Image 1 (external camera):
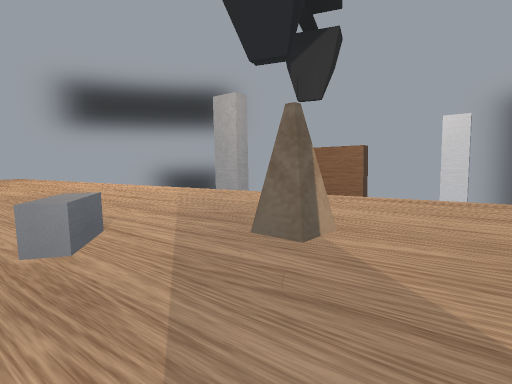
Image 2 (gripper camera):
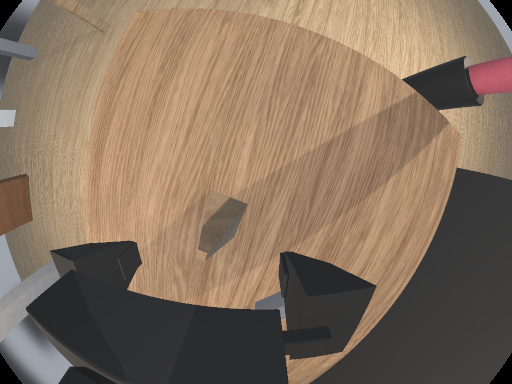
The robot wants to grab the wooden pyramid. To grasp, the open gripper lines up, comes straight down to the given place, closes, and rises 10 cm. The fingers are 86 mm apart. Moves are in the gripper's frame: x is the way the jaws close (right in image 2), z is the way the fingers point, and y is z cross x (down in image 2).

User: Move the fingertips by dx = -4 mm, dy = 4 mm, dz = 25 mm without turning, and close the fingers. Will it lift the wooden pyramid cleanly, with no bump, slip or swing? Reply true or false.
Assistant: true
